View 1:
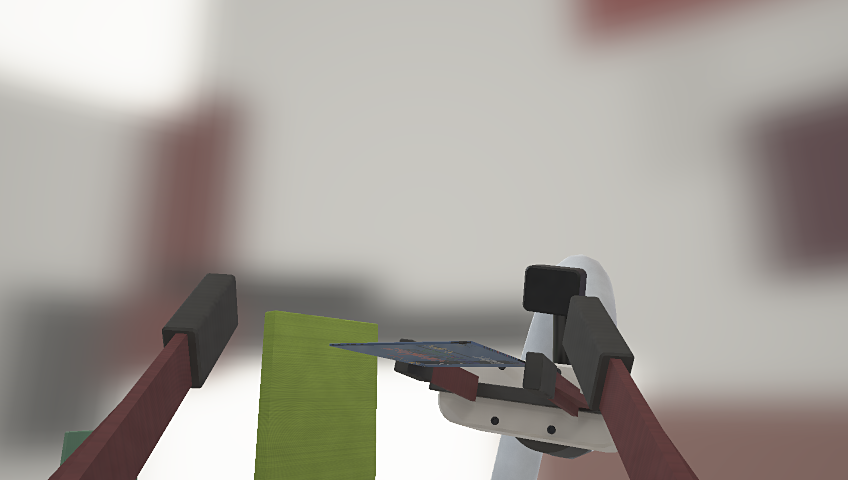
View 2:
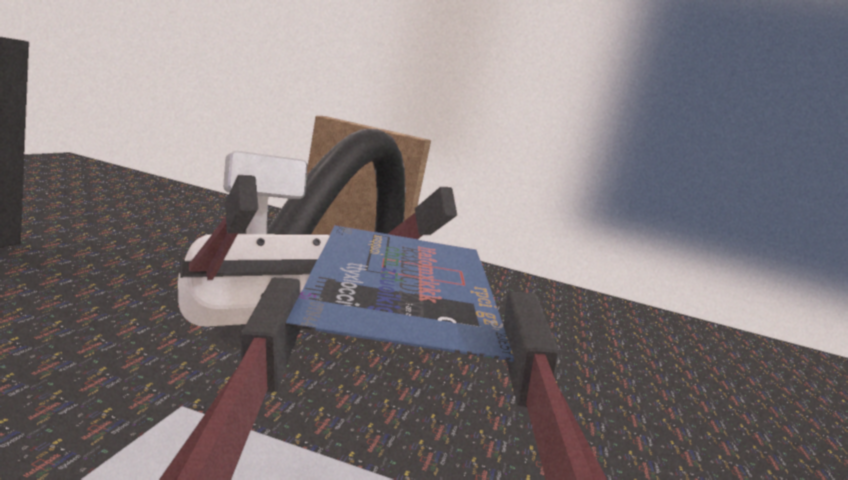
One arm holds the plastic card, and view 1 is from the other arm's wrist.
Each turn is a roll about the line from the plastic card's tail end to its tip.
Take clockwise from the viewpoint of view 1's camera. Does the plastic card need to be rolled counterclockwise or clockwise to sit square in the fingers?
clockwise

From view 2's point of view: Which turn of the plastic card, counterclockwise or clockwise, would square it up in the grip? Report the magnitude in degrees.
6° counterclockwise

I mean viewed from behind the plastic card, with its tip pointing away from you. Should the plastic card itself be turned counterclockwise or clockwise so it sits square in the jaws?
counterclockwise

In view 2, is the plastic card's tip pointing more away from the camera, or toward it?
away
